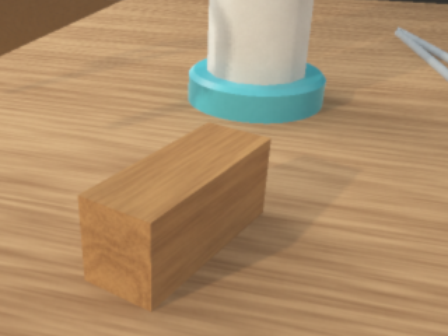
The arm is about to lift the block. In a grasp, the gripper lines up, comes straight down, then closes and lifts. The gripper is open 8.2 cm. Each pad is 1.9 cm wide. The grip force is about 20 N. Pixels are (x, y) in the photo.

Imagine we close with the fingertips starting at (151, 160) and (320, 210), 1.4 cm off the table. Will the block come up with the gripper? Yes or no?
Yes
